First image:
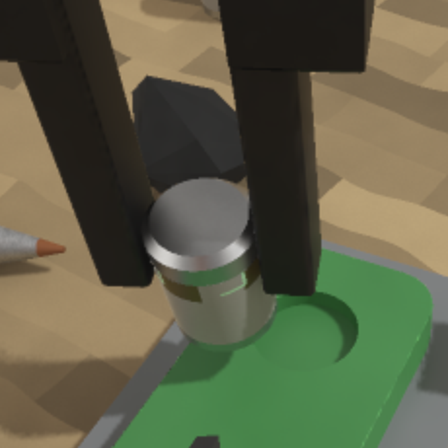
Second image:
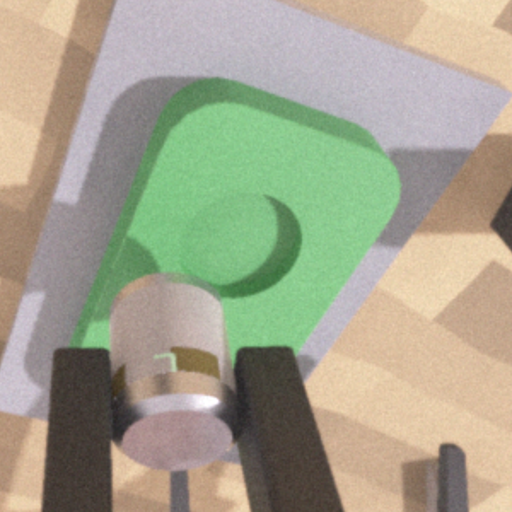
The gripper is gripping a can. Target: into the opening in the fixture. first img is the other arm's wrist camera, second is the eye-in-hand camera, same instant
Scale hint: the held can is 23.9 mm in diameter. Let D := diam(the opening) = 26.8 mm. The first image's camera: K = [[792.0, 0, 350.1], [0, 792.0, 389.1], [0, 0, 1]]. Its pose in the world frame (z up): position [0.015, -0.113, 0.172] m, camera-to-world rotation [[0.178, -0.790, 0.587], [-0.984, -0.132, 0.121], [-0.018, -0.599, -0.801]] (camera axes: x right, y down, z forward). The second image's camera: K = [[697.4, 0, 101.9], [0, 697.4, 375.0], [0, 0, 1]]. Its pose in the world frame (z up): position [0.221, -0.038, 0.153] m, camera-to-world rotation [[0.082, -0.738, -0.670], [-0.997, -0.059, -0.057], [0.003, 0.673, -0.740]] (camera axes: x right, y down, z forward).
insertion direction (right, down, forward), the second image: [0.00, -0.67, 0.74]
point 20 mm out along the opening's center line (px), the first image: x=300, y=272

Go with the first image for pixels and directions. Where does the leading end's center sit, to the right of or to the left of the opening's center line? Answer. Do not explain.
left

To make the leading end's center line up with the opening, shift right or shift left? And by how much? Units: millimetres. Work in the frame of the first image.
right, 18 mm
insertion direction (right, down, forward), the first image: [0.02, 0.60, 0.80]
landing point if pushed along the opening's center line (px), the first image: x=235, y=346
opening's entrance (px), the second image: x=239, y=248
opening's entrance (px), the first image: x=305, y=329
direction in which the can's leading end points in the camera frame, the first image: [0.03, 0.47, 0.88]
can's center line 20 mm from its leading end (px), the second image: x=171, y=380
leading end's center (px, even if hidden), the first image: x=228, y=312
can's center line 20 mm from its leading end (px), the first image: x=212, y=260
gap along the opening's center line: 12 mm

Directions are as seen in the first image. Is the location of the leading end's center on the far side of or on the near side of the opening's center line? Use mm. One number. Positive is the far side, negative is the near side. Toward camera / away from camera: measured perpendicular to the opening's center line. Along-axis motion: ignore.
-2
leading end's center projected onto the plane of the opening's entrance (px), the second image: x=161, y=274
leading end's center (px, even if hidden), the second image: x=165, y=307
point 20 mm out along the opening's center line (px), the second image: x=254, y=302

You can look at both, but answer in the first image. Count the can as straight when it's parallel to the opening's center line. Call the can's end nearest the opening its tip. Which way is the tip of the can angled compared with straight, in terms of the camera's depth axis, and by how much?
Away from the camera, 8°

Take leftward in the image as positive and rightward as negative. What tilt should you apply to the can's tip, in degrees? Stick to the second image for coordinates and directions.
2°

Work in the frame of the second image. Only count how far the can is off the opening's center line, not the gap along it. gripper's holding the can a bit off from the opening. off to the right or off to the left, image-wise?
to the left

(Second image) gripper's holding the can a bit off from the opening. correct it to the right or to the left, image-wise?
to the right
